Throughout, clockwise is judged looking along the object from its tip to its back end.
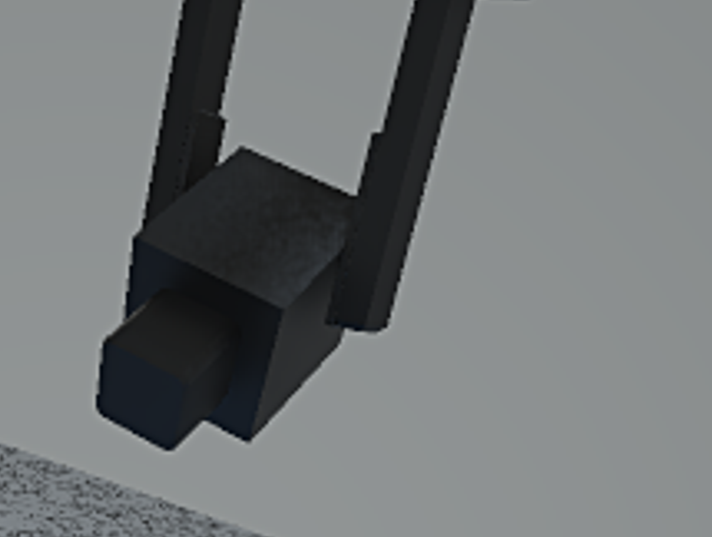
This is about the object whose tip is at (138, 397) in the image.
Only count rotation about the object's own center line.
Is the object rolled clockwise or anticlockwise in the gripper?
clockwise
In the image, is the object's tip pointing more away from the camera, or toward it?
toward
